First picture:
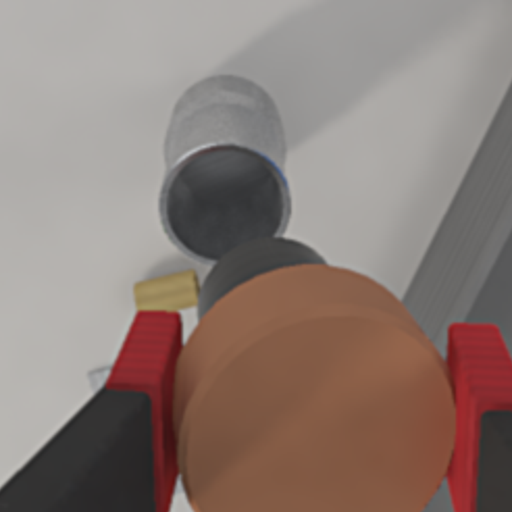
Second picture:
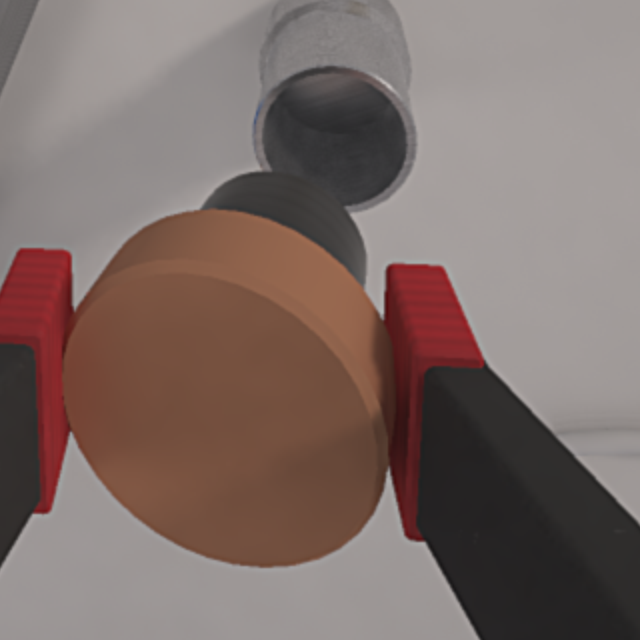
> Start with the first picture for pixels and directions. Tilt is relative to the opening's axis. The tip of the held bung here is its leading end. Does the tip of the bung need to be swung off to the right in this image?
Yes.
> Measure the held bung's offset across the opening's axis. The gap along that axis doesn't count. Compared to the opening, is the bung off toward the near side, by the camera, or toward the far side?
Toward the far side, 1.2 mm.
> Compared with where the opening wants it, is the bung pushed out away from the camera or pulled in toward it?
Pushed out
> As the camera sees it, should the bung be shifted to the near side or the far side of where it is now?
the near side
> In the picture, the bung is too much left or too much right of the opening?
Too much right
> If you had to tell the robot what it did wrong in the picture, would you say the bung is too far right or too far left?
I'd say it's too far right.
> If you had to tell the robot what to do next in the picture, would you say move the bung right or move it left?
I'd say move it left.
